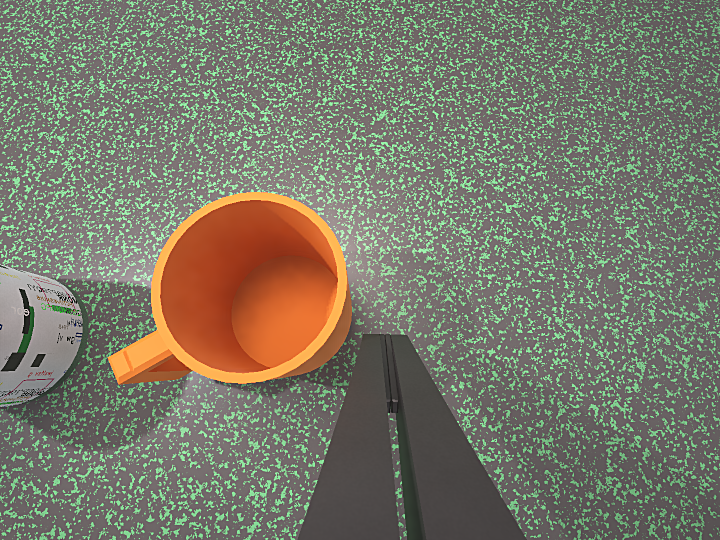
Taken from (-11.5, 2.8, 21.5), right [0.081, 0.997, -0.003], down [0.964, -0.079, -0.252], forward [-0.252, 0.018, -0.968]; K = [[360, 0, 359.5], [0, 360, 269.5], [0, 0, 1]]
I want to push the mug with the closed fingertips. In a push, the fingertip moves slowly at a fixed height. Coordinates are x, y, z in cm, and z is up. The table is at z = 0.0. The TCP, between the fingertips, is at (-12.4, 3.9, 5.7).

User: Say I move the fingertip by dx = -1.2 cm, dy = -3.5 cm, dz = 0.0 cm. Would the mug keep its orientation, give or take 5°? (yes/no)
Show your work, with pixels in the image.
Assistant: The push goes from (384, 338) to (301, 317).
In the image, it goes mostly left.
The center of mass is at (266, 307). Projected to the push's height, it's at (253, 300).
The push's line passes through the center of mass.
Pushing left, through the center of mass, slides it with almost no turn.
Answer: yes
